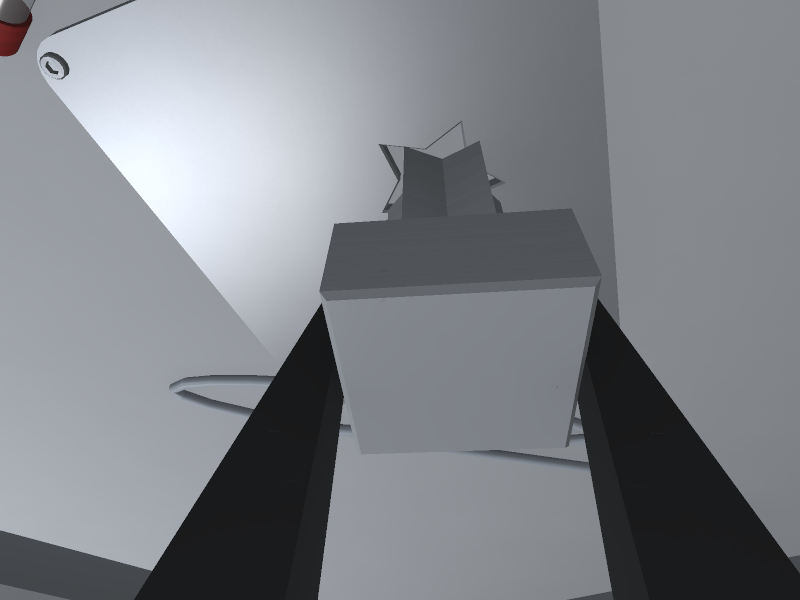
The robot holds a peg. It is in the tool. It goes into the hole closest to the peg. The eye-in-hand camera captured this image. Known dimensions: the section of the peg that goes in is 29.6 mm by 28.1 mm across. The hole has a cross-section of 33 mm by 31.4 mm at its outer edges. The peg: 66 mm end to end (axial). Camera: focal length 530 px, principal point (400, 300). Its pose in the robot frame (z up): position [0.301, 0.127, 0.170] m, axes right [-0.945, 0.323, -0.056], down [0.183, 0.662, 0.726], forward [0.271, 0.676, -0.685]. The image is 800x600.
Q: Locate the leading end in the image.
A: (443, 189)
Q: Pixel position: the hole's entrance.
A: (436, 181)
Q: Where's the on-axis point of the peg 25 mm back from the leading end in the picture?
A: (448, 243)
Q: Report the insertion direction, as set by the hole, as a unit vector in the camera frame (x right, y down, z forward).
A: [0.06, -0.73, 0.69]
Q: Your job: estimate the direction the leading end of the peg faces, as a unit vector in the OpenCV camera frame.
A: [0.02, -0.64, 0.77]
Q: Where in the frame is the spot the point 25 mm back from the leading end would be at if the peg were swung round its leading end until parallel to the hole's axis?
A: (443, 254)
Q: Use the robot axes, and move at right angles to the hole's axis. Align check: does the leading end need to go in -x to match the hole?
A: no
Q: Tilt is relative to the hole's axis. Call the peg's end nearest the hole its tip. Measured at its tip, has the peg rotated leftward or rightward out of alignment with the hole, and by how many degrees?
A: Leftward, 2°
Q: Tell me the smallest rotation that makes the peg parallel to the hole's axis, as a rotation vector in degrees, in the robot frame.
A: [-6, 4, 0]
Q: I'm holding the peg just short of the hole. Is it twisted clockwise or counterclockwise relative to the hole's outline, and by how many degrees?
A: Clockwise, 14 degrees.
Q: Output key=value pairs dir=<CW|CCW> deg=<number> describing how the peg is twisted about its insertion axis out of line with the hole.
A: dir=CW deg=14
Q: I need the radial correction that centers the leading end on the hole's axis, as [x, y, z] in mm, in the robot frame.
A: [2.1, 0.2, 0.0]
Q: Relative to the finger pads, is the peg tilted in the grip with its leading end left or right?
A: left
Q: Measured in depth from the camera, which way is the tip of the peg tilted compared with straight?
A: Away from the camera
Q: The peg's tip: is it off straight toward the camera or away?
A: Away, by 7°.
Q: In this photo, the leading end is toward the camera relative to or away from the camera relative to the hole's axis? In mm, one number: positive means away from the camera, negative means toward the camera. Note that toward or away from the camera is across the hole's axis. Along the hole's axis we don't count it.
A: -0.8
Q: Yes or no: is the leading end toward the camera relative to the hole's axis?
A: yes
